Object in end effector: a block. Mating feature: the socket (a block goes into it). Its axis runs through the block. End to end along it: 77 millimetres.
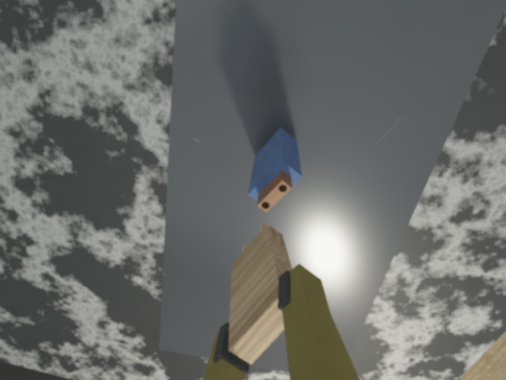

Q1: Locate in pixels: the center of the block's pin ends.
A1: (255, 237)

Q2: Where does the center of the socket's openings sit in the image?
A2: (274, 197)

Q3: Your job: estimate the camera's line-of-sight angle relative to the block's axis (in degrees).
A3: 27°

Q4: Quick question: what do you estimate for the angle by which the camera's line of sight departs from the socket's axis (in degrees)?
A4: 30°

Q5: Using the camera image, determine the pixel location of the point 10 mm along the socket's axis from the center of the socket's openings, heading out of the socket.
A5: (273, 204)

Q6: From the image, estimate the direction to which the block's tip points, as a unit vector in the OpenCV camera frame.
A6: [-0.05, -0.25, 0.97]

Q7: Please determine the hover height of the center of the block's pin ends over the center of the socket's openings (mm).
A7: 28.1 mm

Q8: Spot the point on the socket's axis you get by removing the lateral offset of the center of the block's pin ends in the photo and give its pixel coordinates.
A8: (273, 220)

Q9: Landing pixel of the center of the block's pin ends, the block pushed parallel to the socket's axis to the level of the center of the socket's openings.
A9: (258, 212)

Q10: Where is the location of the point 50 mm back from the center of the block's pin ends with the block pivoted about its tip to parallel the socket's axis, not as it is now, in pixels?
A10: (248, 303)

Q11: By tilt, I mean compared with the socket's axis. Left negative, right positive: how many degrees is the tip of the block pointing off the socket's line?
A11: -6°

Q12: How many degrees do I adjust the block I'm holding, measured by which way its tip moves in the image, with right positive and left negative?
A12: 6°

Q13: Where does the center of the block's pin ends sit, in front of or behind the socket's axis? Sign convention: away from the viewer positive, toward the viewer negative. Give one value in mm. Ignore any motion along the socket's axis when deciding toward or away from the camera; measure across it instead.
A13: 13.7

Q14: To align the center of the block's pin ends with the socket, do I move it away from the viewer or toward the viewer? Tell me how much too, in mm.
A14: toward, 13.7 mm

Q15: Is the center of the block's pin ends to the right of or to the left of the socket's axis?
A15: left

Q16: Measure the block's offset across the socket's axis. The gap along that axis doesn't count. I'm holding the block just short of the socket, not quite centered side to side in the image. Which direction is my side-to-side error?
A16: Leftward.

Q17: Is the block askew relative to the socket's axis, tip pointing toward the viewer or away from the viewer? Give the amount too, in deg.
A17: away, 11°

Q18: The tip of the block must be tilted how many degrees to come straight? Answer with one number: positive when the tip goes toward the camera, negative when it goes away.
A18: +11°

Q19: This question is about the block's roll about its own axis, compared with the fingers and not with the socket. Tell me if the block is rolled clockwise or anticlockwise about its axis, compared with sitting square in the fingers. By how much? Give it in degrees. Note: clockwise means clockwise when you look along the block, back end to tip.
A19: 0°

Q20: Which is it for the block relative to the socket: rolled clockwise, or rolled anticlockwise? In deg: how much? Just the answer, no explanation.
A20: anticlockwise, 1°

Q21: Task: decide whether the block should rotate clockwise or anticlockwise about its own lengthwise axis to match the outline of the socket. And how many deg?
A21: clockwise, 1°
